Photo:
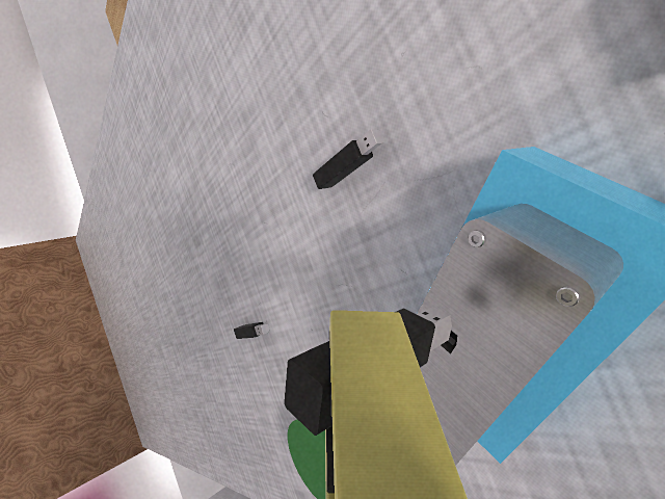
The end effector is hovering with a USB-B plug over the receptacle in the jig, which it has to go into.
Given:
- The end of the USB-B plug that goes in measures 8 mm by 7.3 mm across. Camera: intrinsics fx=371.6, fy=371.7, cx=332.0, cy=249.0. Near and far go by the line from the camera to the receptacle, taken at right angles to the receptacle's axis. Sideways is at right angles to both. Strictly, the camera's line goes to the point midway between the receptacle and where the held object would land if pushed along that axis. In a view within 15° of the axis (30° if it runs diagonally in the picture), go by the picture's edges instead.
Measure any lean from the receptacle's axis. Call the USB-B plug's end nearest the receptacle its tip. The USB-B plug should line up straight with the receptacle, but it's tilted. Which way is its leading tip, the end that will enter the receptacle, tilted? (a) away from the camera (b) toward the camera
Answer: a
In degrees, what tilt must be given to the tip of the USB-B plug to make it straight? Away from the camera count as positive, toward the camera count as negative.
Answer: -4°
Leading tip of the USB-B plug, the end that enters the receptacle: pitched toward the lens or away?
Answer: Away
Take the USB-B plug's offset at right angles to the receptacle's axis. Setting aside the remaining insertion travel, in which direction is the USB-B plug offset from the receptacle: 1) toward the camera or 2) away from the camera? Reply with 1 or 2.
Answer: 1
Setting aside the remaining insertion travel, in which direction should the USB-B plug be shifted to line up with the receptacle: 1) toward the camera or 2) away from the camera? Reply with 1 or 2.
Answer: 2
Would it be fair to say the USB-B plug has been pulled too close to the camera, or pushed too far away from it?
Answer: pulled
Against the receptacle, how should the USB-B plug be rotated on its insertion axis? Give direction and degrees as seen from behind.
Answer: Clockwise 17°
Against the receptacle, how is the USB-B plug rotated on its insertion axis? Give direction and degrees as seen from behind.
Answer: Anticlockwise 17°
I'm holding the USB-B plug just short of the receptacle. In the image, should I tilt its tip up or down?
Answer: Up
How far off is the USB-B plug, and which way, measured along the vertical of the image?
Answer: 4.6 mm toward the top
